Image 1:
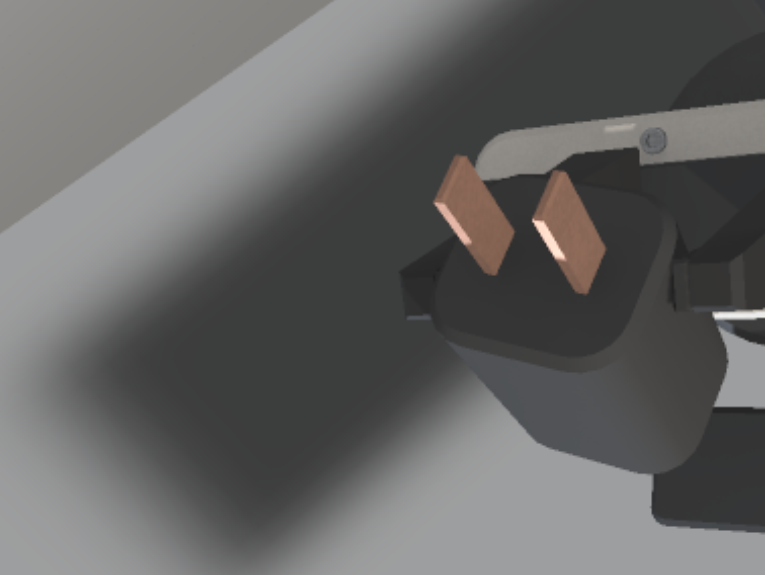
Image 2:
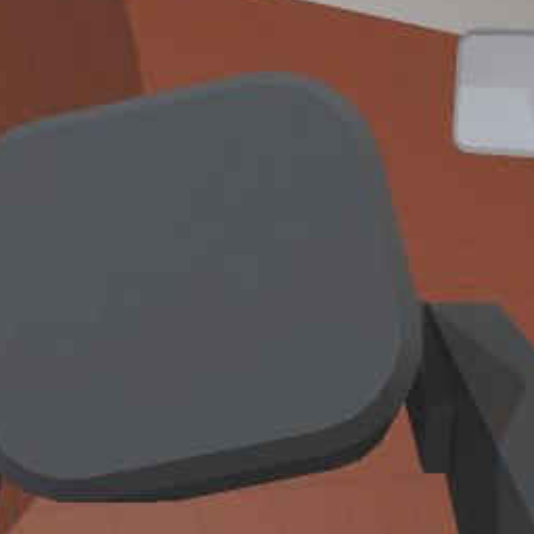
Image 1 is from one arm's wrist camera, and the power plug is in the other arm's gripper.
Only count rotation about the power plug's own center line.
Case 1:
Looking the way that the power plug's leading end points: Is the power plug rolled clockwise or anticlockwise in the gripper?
anticlockwise
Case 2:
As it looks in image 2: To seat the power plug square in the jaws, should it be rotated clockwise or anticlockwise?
clockwise
